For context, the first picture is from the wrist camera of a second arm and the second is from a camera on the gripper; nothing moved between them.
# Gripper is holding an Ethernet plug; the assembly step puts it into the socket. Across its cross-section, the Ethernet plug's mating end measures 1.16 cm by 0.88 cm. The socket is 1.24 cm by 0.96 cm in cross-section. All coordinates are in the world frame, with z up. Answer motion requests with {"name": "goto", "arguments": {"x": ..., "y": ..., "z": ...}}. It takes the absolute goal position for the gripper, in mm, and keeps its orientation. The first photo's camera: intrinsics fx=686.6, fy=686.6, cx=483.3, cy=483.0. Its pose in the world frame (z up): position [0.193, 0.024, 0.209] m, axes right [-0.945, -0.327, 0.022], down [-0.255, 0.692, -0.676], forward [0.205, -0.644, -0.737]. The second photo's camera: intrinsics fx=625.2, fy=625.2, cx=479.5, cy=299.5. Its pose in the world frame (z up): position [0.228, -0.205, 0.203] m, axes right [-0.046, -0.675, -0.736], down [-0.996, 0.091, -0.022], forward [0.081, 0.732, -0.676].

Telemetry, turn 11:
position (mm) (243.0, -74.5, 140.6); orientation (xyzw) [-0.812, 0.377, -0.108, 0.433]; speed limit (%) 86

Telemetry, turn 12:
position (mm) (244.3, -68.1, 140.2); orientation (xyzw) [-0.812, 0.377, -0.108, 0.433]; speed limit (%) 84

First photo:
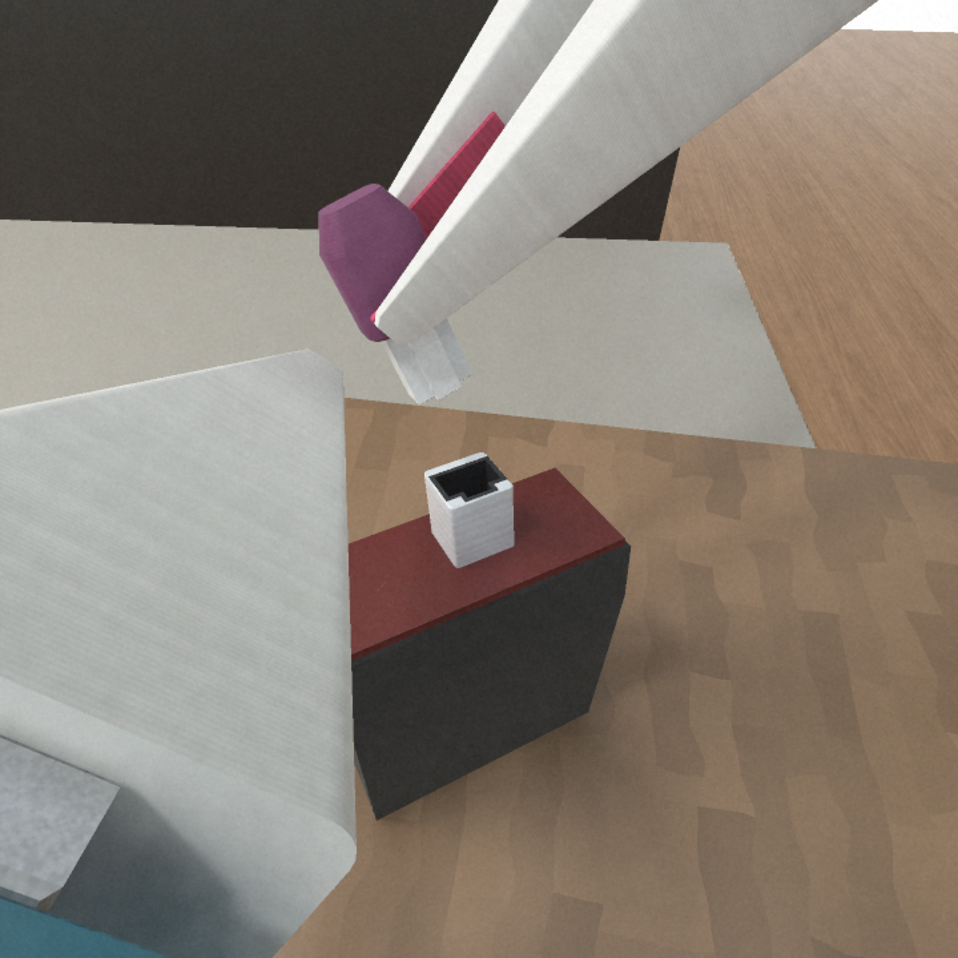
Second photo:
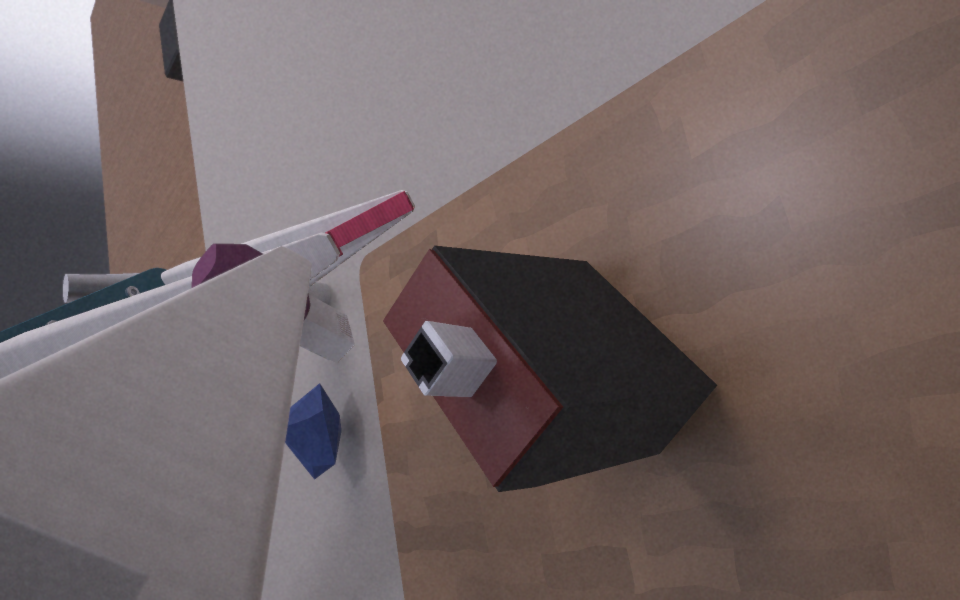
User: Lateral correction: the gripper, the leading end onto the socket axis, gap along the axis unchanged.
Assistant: {"name": "goto", "arguments": {"x": 241.5, "y": -71.1, "z": 140.2}}
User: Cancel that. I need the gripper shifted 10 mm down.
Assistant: {"name": "goto", "arguments": {"x": 244.3, "y": -68.1, "z": 130.2}}
